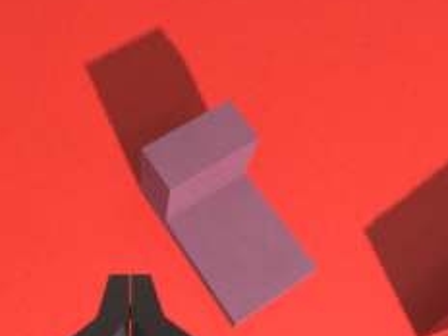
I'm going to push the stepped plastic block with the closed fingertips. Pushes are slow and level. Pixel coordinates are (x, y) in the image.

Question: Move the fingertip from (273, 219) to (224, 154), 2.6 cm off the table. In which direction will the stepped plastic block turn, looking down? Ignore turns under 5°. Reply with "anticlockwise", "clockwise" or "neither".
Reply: anticlockwise
